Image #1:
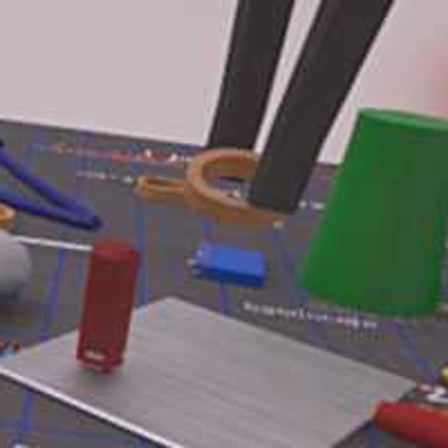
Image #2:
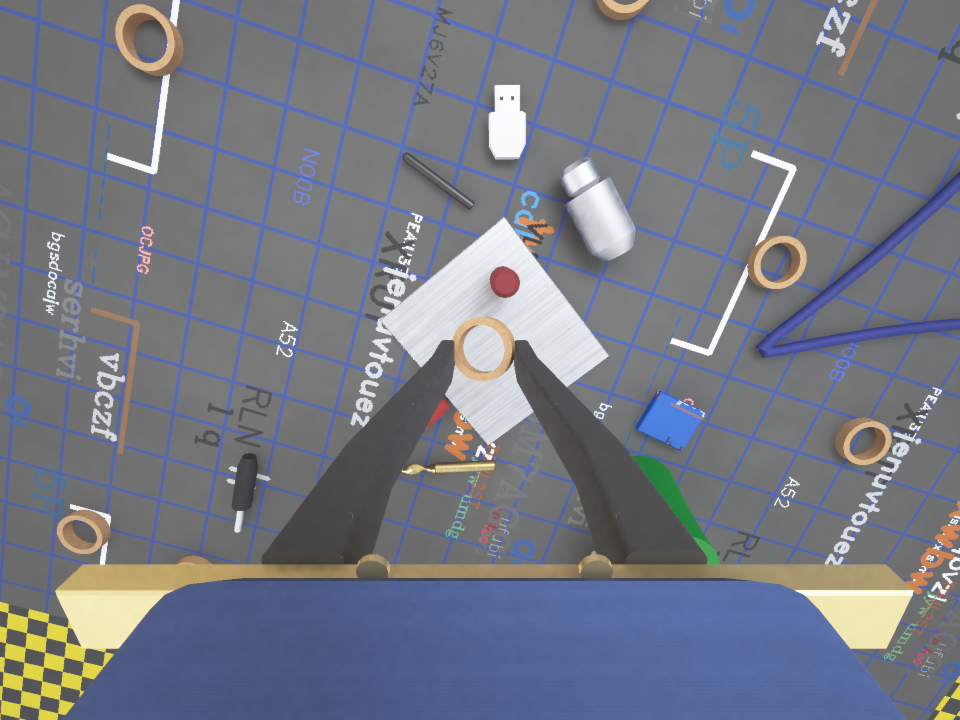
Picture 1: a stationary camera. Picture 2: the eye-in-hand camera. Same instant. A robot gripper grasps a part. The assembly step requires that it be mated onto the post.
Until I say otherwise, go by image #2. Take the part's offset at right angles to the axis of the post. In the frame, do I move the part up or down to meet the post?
up
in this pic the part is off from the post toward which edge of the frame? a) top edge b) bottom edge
b
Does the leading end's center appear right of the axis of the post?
No
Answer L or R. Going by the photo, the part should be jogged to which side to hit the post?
R
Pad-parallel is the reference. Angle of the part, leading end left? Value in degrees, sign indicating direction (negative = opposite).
-19
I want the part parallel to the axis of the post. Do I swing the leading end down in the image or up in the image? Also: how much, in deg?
Up, 7 deg
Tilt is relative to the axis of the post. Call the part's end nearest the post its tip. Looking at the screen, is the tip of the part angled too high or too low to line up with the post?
Too low
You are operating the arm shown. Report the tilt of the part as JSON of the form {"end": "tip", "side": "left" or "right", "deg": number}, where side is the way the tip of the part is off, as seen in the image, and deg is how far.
{"end": "tip", "side": "right", "deg": 19}
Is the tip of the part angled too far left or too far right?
Too far right
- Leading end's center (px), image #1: (235,198)
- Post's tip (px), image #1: (117,244)
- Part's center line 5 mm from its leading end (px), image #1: (239,181)
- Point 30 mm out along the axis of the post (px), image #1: (135,131)
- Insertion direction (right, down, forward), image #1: [-0.11, 0.92, 0.38]
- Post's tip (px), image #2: (505,283)
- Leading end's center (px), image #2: (485,348)
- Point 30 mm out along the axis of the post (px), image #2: (509,288)
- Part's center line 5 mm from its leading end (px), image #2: (481,349)
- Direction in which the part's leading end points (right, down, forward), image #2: [0.32, -0.11, 0.94]
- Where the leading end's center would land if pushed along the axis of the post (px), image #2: (485,340)
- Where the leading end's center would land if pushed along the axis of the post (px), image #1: (223,260)
